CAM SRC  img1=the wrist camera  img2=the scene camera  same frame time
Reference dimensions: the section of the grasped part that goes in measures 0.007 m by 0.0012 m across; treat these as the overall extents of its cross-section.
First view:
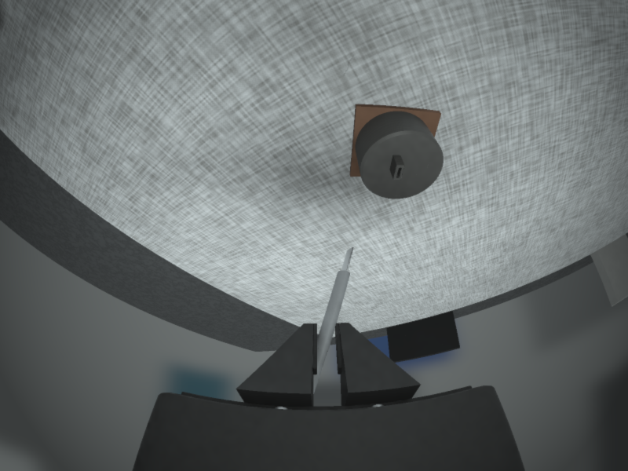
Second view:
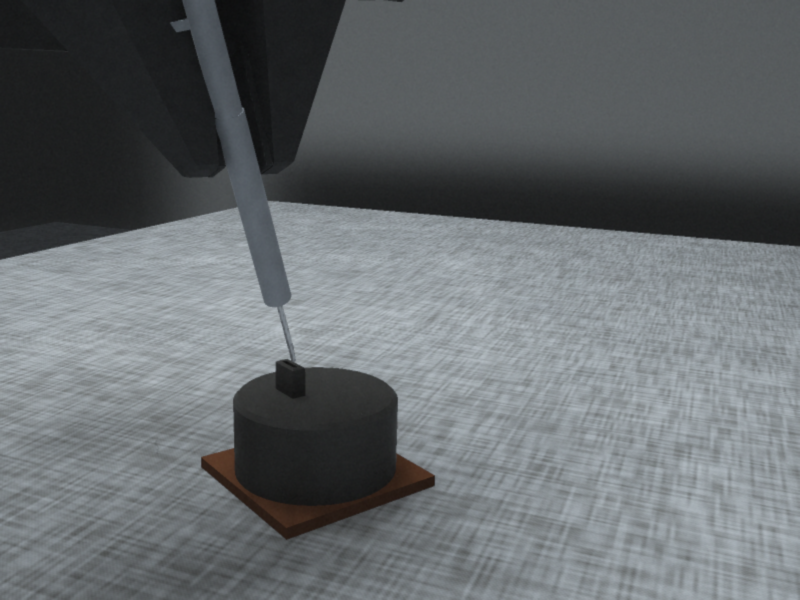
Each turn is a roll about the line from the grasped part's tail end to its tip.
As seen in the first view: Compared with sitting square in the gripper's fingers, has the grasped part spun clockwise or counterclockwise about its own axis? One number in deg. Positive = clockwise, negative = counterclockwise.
27

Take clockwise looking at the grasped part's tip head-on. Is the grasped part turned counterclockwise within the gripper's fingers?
yes
